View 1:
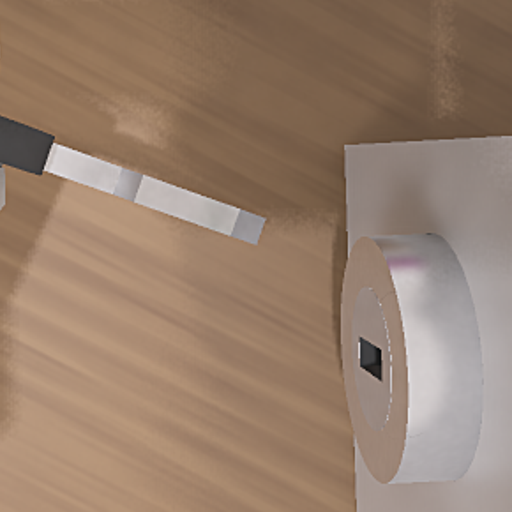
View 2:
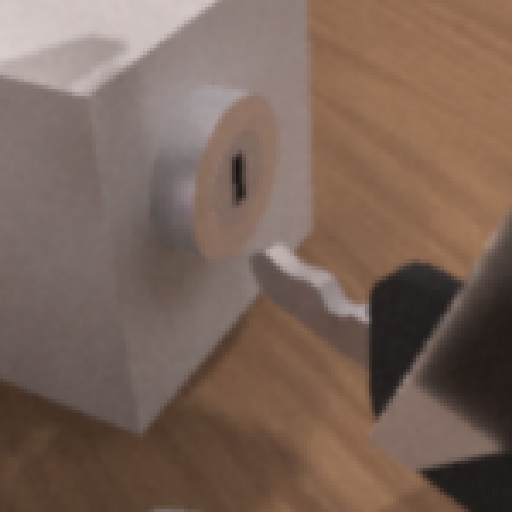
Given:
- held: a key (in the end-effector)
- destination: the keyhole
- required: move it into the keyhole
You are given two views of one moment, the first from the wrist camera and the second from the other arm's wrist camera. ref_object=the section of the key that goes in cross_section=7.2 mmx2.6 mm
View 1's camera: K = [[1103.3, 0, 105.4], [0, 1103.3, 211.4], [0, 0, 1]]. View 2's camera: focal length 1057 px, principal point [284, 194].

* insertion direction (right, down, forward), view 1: [1.00, -0.04, 0.03]
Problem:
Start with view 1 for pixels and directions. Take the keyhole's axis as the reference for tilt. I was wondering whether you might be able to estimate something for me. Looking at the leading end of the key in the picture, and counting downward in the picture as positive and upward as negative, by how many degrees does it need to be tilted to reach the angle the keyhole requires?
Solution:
-22°
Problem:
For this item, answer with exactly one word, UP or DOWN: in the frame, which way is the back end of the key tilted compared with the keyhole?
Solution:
UP
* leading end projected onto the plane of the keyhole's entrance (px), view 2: [190, 239]
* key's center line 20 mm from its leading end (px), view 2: [375, 339]
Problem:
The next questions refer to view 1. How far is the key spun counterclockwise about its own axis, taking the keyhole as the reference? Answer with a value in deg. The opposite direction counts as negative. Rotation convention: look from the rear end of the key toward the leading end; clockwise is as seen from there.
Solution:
0
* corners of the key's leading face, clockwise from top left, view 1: [261, 217], [265, 218], [256, 245], [251, 243]
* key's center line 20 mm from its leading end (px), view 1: [55, 158]
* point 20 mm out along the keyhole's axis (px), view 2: [379, 216]
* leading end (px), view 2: [258, 259]
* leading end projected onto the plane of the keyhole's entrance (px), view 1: [361, 226]
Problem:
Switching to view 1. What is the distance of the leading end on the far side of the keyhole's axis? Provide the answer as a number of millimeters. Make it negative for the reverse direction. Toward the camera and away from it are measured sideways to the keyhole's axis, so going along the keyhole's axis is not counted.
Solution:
0.1
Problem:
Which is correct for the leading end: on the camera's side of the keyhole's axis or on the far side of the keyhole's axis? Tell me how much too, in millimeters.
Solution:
far side, 0.1 mm
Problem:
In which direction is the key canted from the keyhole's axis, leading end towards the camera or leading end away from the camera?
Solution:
away
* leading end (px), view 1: [258, 231]
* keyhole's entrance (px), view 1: [370, 358]
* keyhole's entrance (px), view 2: [238, 178]
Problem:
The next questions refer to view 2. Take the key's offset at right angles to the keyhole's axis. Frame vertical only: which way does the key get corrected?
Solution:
Toward the top
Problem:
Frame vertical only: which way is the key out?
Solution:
Toward the bottom
